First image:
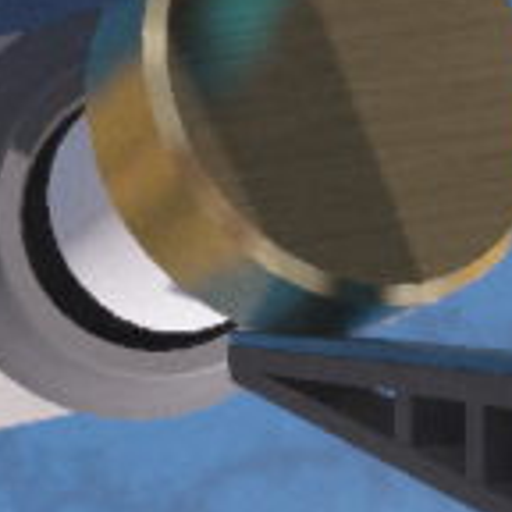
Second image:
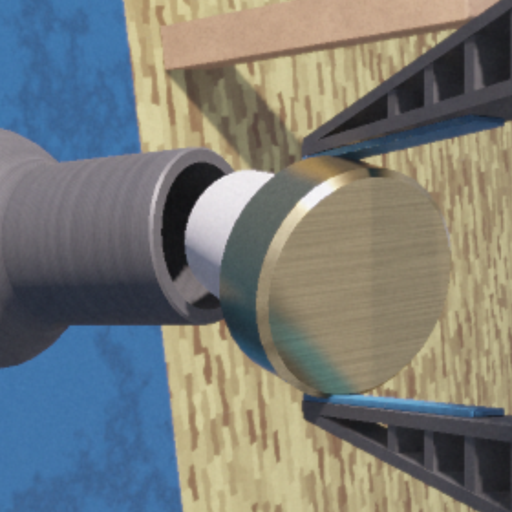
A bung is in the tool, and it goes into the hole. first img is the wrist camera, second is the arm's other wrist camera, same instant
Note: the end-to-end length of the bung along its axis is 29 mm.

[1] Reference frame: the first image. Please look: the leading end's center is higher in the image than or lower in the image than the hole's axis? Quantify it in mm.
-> 0.1 mm higher
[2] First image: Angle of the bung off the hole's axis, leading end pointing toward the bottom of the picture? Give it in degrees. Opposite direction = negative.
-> 17.1
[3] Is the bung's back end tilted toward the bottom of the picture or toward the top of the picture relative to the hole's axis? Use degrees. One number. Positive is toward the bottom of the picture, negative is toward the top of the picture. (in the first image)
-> -17.1
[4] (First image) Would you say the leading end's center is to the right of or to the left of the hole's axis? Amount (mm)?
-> 0.0 mm
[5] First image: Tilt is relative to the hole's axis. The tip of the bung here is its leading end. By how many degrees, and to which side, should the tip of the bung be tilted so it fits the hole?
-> 22.5° to the right
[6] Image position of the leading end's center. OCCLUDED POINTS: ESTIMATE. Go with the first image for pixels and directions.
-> (163, 210)
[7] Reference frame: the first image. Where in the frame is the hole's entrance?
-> (158, 212)
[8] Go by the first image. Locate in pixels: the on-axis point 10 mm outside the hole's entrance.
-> (165, 212)
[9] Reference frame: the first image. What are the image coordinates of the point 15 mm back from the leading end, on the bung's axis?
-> (259, 145)
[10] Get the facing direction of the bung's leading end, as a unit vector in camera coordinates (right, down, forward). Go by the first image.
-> [-0.39, 0.29, 0.87]
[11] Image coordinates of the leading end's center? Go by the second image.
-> (242, 235)
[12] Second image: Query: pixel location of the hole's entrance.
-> (207, 236)
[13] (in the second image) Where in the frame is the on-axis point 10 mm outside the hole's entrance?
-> (265, 232)
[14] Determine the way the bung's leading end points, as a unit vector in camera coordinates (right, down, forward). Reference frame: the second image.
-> [-0.49, -0.29, 0.82]
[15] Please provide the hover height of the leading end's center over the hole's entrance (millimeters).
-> 6.1
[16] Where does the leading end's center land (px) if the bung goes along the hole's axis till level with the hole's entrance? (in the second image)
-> (206, 237)
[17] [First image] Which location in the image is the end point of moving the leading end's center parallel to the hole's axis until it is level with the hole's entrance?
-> (158, 210)
